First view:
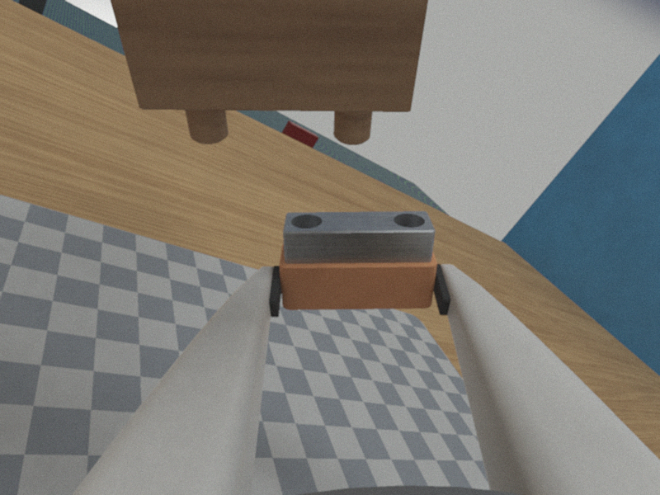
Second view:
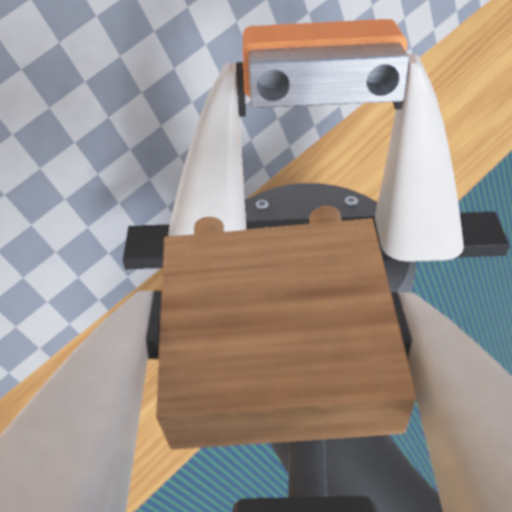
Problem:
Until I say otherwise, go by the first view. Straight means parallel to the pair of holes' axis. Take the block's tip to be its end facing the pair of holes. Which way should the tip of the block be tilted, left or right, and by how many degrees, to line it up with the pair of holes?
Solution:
Right, 2 degrees
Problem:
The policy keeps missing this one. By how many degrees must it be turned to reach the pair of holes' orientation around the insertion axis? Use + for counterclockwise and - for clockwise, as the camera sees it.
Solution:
-2°
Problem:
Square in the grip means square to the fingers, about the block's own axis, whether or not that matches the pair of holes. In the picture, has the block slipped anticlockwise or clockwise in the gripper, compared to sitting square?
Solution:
anticlockwise
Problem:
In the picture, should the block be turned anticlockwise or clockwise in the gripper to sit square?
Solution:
clockwise
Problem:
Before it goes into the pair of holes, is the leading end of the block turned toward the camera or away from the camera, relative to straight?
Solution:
away
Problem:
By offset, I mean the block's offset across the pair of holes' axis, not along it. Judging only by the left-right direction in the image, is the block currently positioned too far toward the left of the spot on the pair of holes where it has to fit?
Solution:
Yes
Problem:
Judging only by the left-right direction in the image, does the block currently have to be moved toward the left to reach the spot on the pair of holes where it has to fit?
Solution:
No
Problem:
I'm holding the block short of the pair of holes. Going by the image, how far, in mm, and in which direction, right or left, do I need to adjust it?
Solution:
16.8 mm, right
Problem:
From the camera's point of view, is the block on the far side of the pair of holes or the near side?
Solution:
The near side
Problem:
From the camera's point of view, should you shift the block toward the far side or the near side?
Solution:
The far side
